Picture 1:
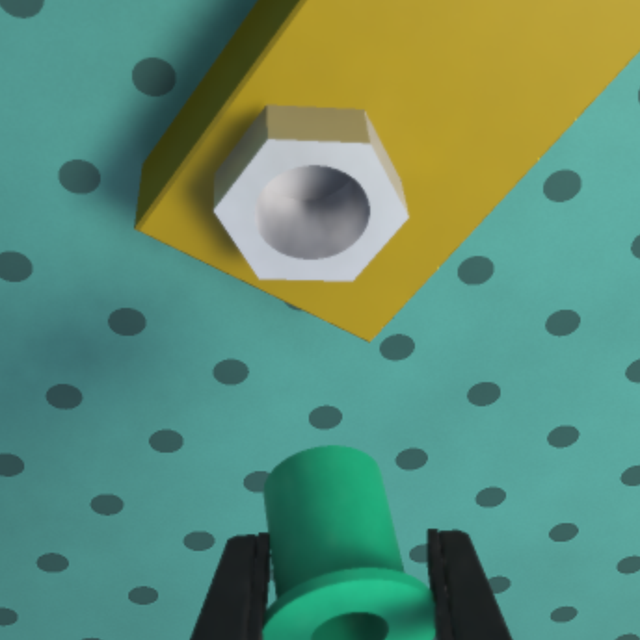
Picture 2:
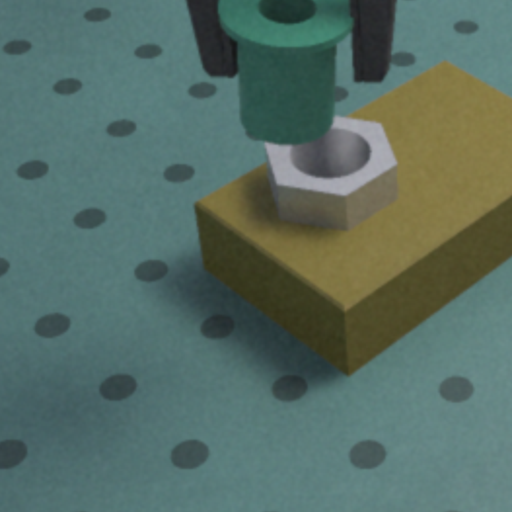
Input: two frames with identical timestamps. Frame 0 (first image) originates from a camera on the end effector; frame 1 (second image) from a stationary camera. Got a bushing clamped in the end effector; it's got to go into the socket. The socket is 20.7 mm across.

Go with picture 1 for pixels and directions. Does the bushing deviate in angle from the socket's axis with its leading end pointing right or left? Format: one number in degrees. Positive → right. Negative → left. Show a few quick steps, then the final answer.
Leading end at (322, 486)
20 mm back along its center line: (341, 586)
If it were straight, that would be at (330, 585)
The difference has a component of 10.0 px right
At about 6.44 px/mm, that's 10.0 / 6.44 = 1.6 mm
Its rear end leans asin(1.6 / 20) = 5° that way, so its leading end points left
So: -5
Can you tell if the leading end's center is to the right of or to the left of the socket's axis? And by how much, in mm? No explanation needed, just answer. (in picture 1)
2.3 mm left
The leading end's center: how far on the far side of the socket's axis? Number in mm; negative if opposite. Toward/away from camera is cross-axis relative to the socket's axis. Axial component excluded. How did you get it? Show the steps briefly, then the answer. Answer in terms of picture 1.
Picture 1: leading end at (322, 486), socket at (312, 213)
Picture 2: leading end at (287, 115), socket at (330, 152)
Let g be the gap along the axis, d the offset away from picture 1's camera, and s the offset to the right in picture 1
s ≈ -2.3 mm
In picture 1 it looks 46.4 mm out along the axis: 0.58 g + 0.82 d + 0.01 s = 46.4
In picture 2 it looks 8.7 mm out along the axis: 0.78 g - 0.61 d - 0.13 s = 8.7
Solving: g = 35.4 mm, d = 31.5 mm
So: 31.5
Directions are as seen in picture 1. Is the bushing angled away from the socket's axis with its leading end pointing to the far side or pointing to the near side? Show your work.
If it were straight, the bushing would be seen about 50° from end-on
It's seen about 51° from end-on
Its rear end leans 51 - 50 = 1° to the far side, so its leading end points to the near side
So: Near side
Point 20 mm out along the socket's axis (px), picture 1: (319, 284)
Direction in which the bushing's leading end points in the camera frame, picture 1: [-0.17, -0.61, 0.78]
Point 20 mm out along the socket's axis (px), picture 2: (326, 89)
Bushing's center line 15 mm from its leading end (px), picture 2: (287, 60)
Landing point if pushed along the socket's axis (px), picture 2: (298, 235)
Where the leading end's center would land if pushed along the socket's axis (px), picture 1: (311, 346)
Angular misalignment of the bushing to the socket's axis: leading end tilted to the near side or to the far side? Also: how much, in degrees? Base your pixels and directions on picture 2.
2° to the far side
